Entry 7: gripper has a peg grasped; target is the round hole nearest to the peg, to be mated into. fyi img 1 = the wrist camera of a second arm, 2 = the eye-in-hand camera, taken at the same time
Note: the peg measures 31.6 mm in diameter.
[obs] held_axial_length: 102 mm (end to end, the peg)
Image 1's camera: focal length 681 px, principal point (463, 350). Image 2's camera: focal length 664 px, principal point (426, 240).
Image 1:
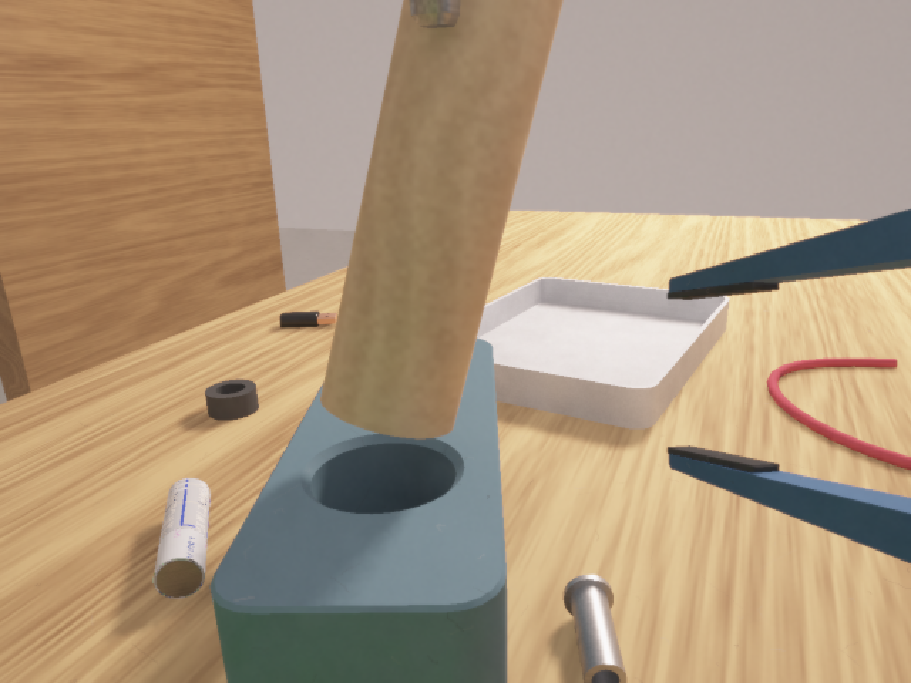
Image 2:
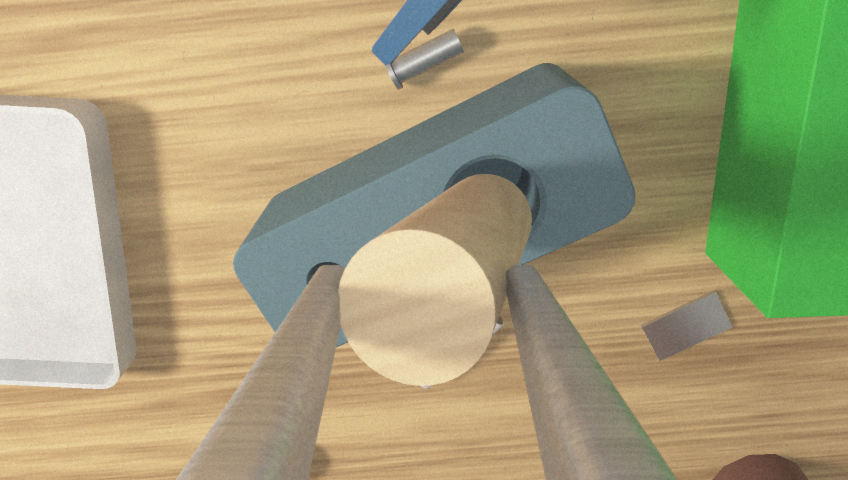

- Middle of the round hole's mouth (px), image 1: (383, 468)
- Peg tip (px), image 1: (388, 410)
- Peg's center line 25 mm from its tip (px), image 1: (412, 307)
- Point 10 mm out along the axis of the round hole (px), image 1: (380, 430)
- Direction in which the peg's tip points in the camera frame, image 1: [-0.24, 0.95, 0.22]
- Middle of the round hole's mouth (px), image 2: (493, 205)
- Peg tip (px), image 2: (485, 220)
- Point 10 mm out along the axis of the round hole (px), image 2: (496, 215)
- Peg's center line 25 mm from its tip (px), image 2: (474, 234)
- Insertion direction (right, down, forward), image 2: [0.00, -0.39, 0.92]
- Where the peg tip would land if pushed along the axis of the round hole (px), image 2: (482, 206)
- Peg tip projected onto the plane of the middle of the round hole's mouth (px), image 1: (391, 460)
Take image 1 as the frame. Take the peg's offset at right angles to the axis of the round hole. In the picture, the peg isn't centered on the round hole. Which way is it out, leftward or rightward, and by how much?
Rightward, 2.0 mm
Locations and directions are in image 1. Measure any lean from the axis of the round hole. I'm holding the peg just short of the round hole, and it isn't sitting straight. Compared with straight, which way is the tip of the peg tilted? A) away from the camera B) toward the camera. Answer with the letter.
B
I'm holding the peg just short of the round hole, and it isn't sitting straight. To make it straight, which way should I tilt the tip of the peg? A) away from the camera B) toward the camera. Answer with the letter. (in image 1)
A
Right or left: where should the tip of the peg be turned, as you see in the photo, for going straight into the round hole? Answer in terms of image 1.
right
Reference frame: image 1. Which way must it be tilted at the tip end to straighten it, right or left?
right
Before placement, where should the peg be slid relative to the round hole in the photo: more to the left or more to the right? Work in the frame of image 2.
It should be slid more to the right.
